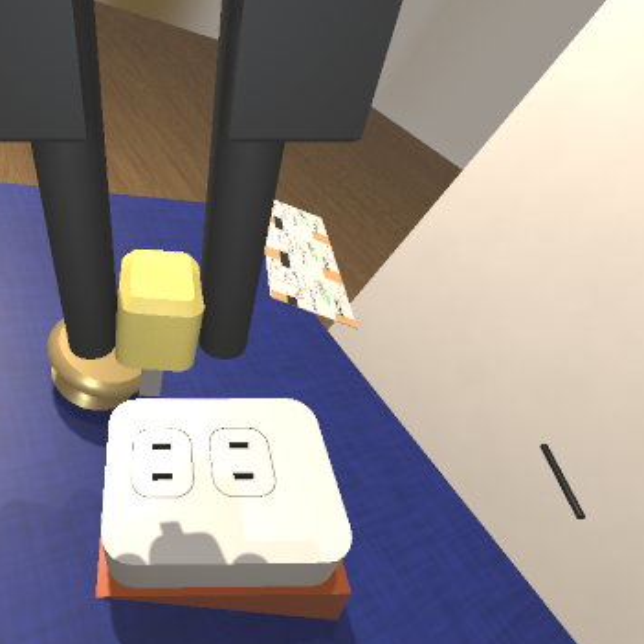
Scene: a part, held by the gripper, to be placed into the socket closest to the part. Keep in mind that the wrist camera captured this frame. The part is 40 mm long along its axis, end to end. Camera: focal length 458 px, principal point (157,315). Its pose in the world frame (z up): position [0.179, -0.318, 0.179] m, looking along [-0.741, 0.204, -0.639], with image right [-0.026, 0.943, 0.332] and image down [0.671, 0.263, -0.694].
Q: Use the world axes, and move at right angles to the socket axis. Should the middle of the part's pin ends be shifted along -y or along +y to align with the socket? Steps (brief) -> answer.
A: Move right ≈ 4.3 mm, along [-0.03, 0.94, 0.33]
Move farther from the camera ≈ -2.5 mm, along [-1.00, -0.03, 0.00]
y: 4.3 × 0.94 + -2.5 × -0.03 = 4.1 mm
Final answer: +y

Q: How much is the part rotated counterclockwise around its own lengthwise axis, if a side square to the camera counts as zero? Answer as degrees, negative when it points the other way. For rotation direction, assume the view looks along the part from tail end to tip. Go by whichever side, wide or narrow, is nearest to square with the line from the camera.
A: +4

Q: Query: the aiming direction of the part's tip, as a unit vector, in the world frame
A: [0.08, 0.24, -0.97]

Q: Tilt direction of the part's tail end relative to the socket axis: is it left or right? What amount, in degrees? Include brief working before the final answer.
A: Tip at (149,380)
30 mm back along its center line: (158,304)
If it were straight, that would be at (147,310)
The difference has a component of 10.3 px right
At about 3.63 px/mm, that's 10.3 / 3.63 = 2.8 mm
Its tail end leans asin(2.8 / 30) = 5° that way, so its tip points left
Final answer: right, 5°

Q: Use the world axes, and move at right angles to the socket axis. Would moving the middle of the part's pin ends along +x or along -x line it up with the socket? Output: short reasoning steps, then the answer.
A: Move right ≈ 4.3 mm, along [-0.03, 0.94, 0.33]
Move farther from the camera ≈ -2.5 mm, along [-1.00, -0.03, 0.00]
x: 4.3 × -0.03 + -2.5 × -1.0 = 2.4 mm
Final answer: +x

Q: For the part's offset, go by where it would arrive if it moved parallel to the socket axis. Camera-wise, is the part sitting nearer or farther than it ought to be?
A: farther

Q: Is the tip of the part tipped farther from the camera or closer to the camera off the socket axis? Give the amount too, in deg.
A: closer, 5°

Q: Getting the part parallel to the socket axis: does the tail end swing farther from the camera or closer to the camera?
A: closer

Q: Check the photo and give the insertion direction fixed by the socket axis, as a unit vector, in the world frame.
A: [-0.01, 0.33, -0.94]

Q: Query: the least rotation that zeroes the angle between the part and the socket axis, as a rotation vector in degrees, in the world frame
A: [5, 5, 2]

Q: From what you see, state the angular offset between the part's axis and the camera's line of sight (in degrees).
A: 44°

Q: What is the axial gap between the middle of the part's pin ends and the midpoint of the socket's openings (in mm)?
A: 45.4 mm

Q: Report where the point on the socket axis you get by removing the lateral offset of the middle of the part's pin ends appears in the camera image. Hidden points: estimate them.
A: (163,386)

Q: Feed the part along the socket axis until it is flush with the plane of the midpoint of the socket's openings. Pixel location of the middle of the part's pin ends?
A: (150,455)
